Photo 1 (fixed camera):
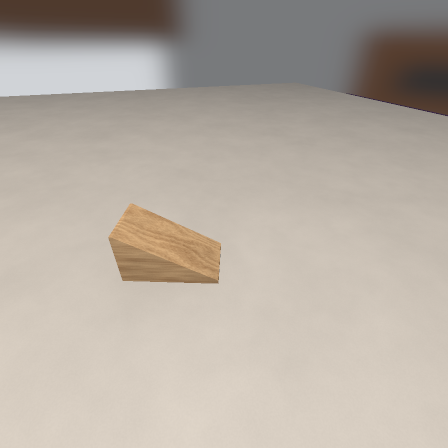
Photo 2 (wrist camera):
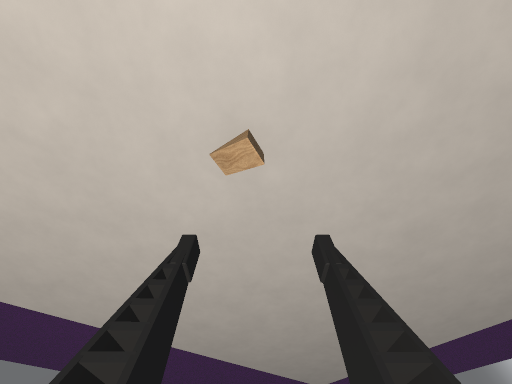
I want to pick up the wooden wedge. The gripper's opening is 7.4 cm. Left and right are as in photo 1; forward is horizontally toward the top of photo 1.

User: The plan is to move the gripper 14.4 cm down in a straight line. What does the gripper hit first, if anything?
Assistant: Nothing
